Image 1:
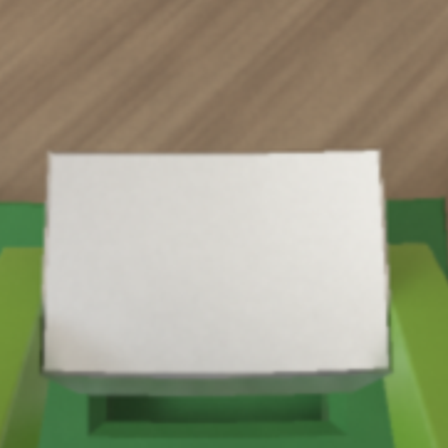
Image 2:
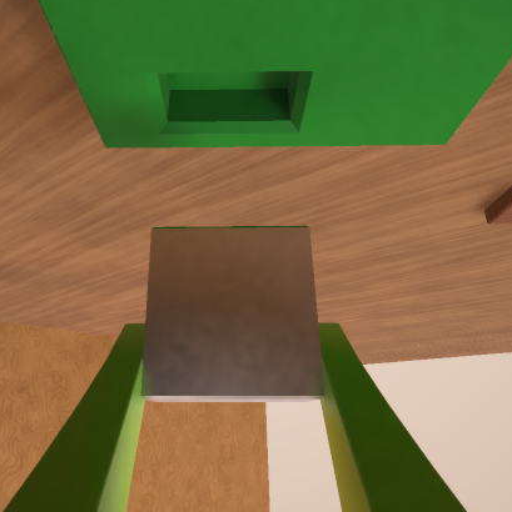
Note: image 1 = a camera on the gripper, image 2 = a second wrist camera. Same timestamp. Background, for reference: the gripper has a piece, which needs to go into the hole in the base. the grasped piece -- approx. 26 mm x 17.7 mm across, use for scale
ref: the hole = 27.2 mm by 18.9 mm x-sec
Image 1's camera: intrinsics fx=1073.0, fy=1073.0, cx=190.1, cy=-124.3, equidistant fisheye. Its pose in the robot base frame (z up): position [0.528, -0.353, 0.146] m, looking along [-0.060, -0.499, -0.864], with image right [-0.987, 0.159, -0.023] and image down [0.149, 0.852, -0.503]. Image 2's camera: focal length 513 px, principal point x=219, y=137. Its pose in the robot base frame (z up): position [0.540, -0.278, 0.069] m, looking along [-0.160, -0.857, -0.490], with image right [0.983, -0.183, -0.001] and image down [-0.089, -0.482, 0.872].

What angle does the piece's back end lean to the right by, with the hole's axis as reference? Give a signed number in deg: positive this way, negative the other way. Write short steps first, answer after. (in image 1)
Leading end at x=216, y=307
20 mm back along its center line: x=215, y=273
If it were straight, that would be at x=216, y=276
The difference has a component of 0.6 px to the left
At about 12.59 px/mm, that's 0.6 / 12.59 = 0.0 mm
Its back end leans asin(0.0 / 20) = 0° that way
Answer: 0
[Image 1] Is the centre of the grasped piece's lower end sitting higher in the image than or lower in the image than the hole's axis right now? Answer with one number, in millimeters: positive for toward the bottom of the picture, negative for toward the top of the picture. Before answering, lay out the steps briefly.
Leading end at x=216, y=307, hole at x=217, y=347
Gap along the axis ≈ 28.2 mm
Pushed straight in, it lands at x=216, y=334
Its miss has a component of 12.1 px toward the top of the picture
Scale that way ≈ 7.92 px/mm
Offset = 12.1 / 7.92 = 1.5 mm
Answer: -1.5
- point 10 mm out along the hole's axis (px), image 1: x=217, y=339
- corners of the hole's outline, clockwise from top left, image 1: x=107, y=272, x=326, y=270, x=330, y=419, x=104, y=421
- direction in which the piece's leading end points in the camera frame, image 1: [0.03, 0.51, 0.86]
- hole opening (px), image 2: x=228, y=105
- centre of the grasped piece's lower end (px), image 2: x=230, y=241
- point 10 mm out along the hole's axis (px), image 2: x=229, y=148
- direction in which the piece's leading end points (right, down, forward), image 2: [0.00, -0.88, 0.48]
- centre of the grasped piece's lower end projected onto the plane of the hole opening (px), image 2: x=229, y=109
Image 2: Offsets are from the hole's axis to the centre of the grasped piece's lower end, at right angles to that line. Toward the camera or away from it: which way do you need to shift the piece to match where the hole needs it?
Toward
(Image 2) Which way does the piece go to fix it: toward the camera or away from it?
Toward the camera, 1.5 mm.
